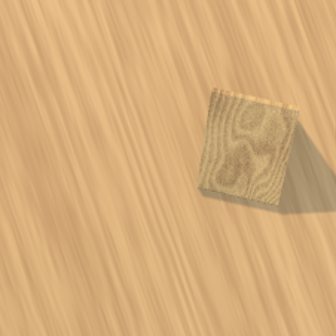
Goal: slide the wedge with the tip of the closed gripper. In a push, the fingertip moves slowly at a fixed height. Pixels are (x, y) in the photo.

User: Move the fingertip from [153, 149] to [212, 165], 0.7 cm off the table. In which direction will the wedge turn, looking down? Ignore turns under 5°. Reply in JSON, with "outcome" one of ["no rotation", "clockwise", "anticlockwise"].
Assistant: {"outcome": "anticlockwise"}
